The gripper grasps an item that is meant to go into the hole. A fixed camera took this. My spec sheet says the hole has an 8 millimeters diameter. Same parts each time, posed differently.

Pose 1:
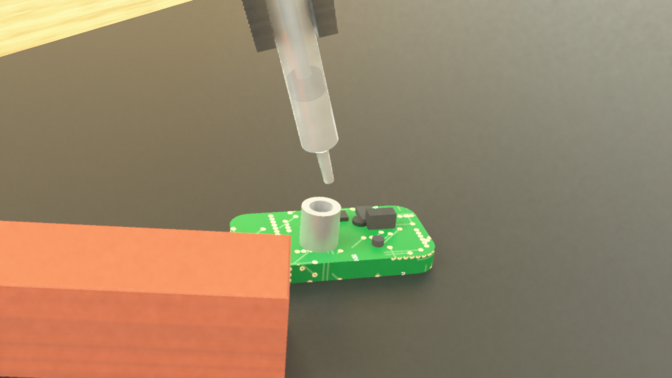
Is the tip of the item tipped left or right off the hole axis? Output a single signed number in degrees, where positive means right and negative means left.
14
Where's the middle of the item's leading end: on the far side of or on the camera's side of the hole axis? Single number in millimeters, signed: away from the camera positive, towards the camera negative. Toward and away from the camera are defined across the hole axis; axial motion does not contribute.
0.5
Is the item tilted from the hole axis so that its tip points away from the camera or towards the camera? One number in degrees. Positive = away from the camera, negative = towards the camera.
11
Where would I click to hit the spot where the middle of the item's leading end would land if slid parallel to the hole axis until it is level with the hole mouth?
(327, 206)
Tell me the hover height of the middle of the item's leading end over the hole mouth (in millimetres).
9.3 mm

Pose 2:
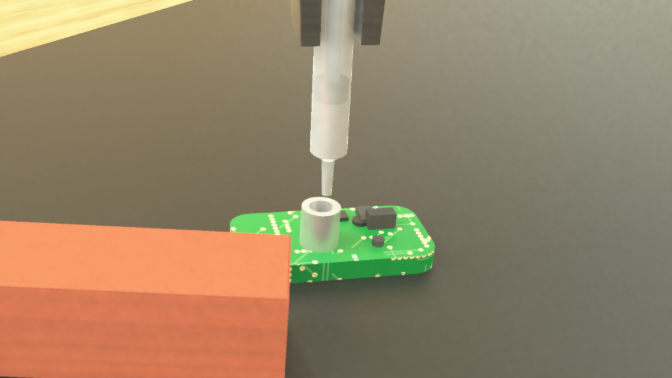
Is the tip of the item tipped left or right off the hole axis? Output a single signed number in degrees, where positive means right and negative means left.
2
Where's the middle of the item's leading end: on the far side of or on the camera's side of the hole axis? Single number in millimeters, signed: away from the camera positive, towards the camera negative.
0.6
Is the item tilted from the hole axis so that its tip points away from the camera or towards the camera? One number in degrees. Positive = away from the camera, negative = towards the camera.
2
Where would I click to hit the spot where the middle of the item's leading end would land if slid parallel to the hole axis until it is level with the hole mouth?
(325, 205)
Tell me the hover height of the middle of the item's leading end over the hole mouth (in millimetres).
4.5 mm

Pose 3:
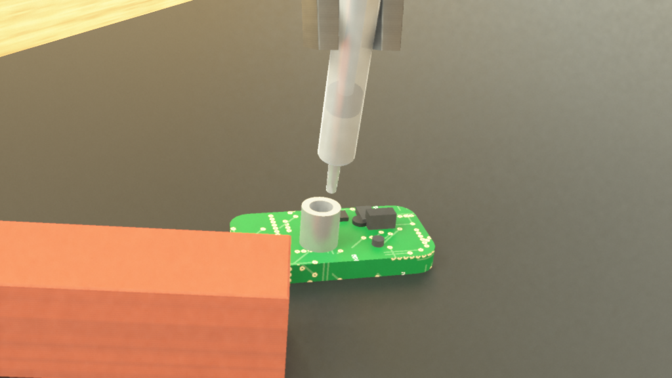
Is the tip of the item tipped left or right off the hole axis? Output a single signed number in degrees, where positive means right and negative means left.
-3
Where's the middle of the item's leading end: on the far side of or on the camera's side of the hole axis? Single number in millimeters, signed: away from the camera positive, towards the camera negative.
0.9
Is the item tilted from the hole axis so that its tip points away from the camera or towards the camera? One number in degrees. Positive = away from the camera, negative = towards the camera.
15
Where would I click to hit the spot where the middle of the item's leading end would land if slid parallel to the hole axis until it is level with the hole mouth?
(329, 205)
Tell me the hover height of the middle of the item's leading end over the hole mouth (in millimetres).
5.8 mm

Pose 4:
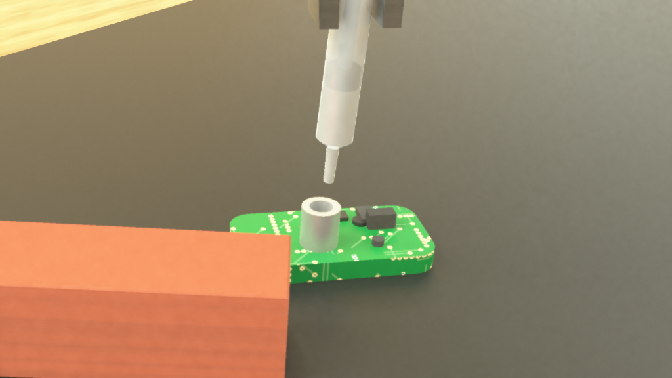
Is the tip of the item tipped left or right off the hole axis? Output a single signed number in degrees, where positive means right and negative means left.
-3
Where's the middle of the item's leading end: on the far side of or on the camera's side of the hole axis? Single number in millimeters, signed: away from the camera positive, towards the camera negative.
0.2
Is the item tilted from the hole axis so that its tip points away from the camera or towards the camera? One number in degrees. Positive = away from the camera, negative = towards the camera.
3
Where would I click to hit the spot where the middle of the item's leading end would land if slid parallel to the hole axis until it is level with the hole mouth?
(326, 206)
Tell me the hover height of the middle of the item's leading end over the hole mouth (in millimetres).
9.3 mm

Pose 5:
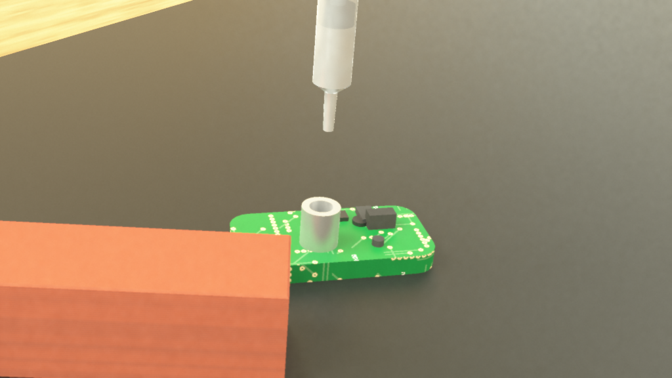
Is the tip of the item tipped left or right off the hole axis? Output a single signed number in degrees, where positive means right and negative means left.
0
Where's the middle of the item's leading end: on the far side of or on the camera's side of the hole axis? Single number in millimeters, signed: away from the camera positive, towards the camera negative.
-1.5
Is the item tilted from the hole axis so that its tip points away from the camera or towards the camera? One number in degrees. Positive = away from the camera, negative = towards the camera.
0
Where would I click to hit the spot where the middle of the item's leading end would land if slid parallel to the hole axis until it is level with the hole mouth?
(322, 208)
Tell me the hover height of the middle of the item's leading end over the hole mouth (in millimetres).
27.9 mm

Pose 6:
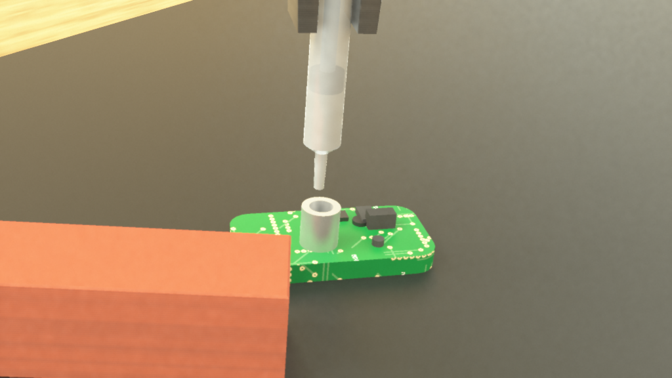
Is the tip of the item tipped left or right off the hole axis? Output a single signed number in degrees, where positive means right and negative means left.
0
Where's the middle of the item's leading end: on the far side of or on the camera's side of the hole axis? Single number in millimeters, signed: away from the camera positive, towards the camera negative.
-1.2
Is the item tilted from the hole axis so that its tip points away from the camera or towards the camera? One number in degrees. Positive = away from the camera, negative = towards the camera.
0
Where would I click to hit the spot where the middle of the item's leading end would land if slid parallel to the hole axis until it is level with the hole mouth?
(317, 207)
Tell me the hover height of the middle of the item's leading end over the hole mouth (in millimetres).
7.5 mm

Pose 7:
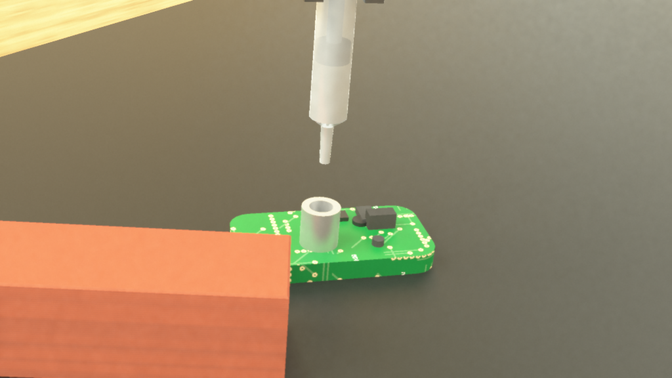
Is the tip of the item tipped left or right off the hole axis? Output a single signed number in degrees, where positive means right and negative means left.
0
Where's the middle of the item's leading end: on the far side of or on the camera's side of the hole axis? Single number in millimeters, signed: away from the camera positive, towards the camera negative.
0.0
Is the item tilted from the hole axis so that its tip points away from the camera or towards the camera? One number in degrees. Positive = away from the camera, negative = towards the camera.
0
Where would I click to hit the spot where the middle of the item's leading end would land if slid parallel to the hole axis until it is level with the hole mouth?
(321, 206)
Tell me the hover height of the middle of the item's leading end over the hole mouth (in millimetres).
16.1 mm
